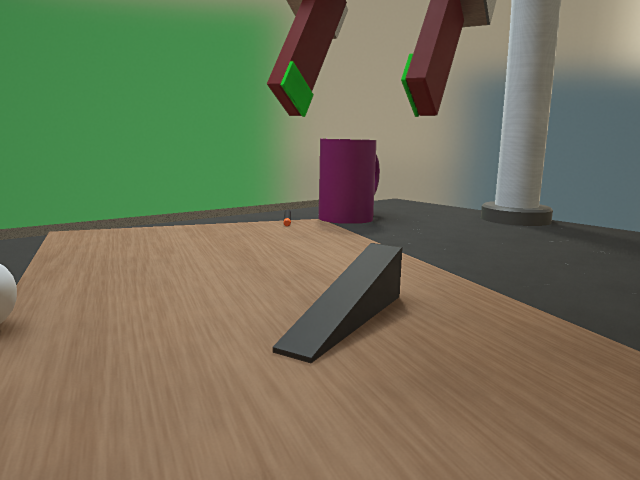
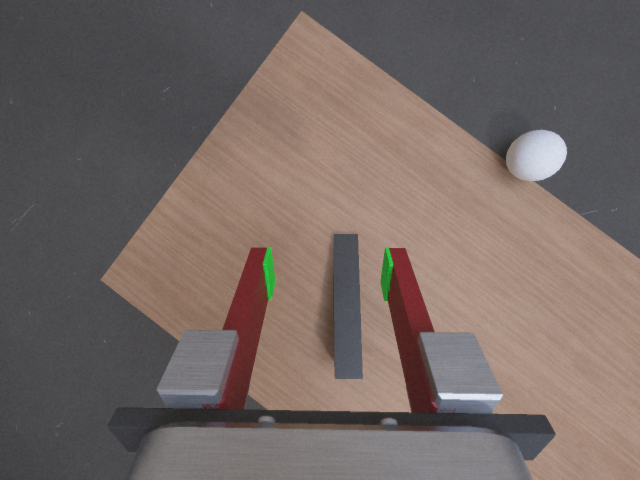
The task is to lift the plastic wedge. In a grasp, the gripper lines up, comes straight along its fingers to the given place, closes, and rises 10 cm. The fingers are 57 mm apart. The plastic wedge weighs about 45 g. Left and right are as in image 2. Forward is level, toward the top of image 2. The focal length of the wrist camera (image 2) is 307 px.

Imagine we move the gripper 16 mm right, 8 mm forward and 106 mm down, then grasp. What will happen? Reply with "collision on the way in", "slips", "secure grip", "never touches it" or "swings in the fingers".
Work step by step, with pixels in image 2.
Open fingertips: (313, 246) and (379, 246)
Their height above the table: 15 mm
Way in: clear.
The fingers overlap it by 1 mm from their tips.
They meet a corner or a slope.
That's too steep for friction to hold.
Answer: slips
